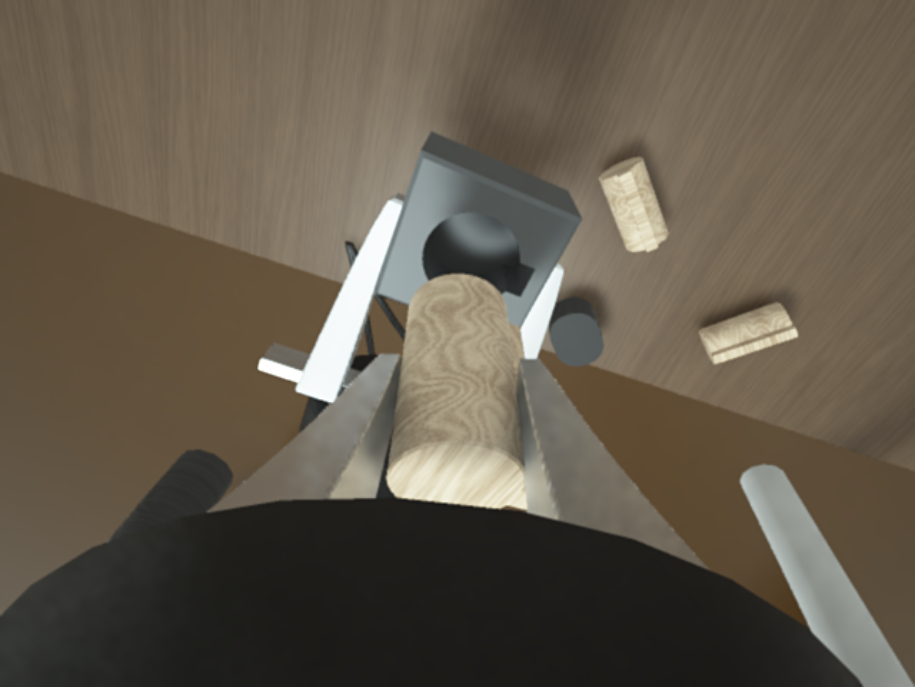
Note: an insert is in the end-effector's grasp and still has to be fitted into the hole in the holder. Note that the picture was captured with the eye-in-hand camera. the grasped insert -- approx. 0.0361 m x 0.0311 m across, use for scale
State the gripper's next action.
Swing the insert's back end 3 deg left and 9 deg toward the camera, pivoting on its tip. Turn it 3 deg counterclockwise, as seen from its back end. Shift the insert 3 mm right and 6 mm toward the camera. Then push it straight in.
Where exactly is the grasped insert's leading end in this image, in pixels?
(457, 313)
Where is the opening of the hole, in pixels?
(470, 261)
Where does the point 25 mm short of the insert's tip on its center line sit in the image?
(457, 370)
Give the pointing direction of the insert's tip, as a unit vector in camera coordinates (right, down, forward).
[0.00, -0.68, 0.74]
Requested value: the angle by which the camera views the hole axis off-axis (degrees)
24
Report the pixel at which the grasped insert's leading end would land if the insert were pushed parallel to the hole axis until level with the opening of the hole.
(461, 275)
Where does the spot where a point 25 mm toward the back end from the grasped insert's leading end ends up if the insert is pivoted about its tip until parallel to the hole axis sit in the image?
(452, 359)
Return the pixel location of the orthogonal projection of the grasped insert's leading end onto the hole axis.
(468, 298)
